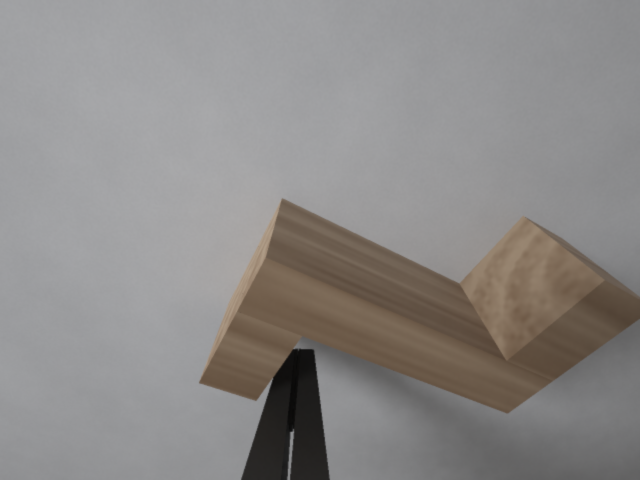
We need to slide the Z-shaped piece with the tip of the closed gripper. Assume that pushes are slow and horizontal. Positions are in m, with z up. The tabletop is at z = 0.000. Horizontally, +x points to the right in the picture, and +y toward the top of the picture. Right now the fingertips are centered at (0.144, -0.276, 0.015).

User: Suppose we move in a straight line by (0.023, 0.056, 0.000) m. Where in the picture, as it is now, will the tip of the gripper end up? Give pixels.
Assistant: (376, 210)

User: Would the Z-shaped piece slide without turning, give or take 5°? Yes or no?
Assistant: No

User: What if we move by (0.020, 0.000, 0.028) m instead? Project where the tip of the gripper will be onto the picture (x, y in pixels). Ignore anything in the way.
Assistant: (362, 430)
